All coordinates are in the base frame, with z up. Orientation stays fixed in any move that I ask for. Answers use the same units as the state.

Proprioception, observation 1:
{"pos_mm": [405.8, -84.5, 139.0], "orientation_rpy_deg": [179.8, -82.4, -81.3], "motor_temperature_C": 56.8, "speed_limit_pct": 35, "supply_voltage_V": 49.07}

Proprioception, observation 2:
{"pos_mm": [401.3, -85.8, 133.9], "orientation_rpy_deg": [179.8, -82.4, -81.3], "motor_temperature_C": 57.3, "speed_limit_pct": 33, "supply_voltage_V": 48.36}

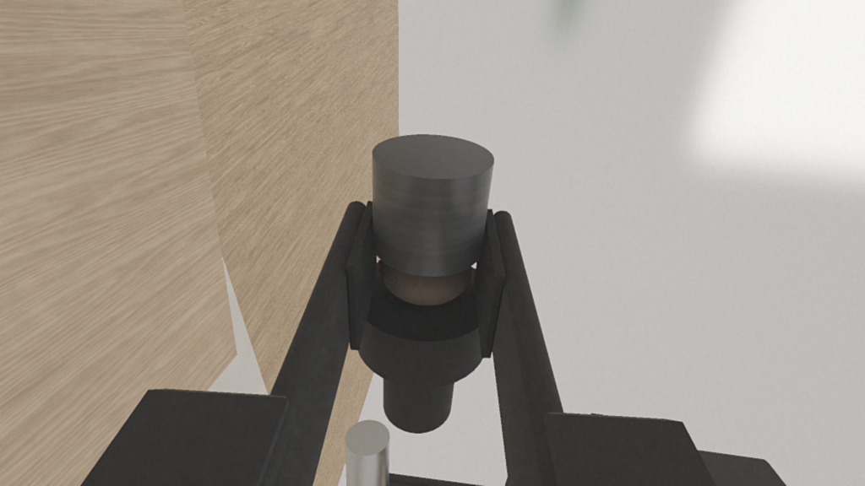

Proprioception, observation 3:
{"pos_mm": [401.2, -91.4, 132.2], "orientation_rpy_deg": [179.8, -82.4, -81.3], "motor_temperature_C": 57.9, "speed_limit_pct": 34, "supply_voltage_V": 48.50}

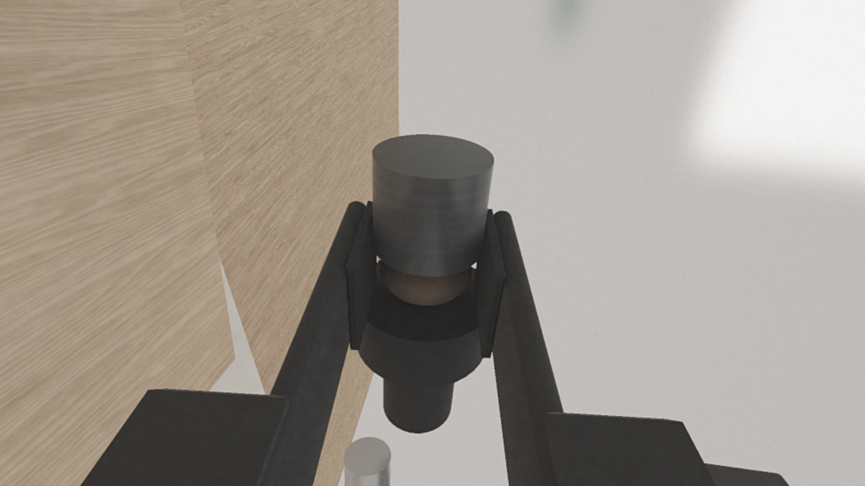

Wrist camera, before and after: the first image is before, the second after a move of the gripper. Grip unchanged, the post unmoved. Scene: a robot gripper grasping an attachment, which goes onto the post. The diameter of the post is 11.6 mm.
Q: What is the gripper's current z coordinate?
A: 132.2 mm

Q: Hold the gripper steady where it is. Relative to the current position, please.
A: [0.0, 0.0, 0.0]

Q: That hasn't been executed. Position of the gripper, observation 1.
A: [405.8, -84.5, 139.0]
